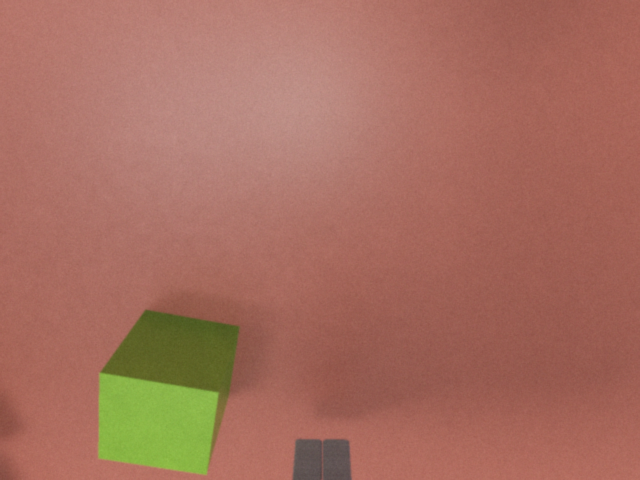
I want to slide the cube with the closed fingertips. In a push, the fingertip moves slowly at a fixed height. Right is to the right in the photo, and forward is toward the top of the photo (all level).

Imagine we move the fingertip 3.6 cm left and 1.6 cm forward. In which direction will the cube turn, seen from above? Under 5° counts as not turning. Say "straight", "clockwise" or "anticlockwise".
clockwise
